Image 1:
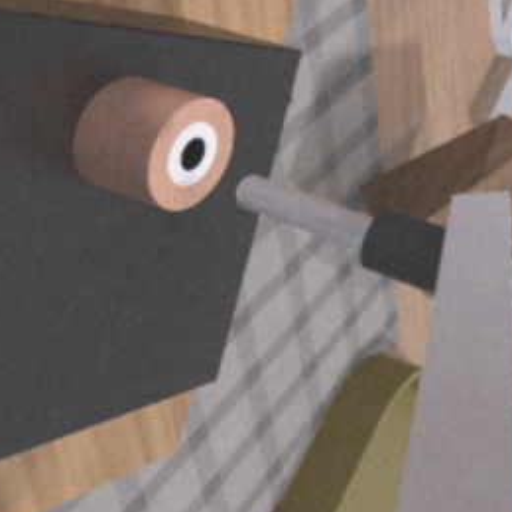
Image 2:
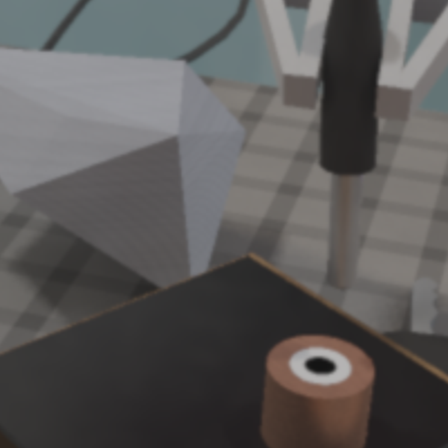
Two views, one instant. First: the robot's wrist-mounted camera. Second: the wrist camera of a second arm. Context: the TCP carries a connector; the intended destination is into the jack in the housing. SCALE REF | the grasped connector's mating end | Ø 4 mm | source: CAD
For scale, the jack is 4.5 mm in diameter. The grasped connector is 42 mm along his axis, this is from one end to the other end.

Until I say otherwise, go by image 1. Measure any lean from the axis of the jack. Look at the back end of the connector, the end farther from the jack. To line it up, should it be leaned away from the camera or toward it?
Toward it
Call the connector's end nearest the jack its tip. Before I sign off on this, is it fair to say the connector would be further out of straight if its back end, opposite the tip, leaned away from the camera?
Yes
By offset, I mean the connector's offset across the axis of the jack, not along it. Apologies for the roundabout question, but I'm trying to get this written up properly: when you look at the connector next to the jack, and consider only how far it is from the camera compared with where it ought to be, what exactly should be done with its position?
Move it farther from the camera
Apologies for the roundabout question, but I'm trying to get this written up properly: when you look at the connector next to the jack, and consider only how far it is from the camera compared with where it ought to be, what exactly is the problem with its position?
It's too close to the camera
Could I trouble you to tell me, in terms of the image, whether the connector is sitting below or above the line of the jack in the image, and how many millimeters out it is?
Below, 2.1 mm
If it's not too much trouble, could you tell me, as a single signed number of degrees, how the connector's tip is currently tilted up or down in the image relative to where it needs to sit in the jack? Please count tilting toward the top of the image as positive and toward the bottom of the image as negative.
+2°
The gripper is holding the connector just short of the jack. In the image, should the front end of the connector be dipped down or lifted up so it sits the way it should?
down
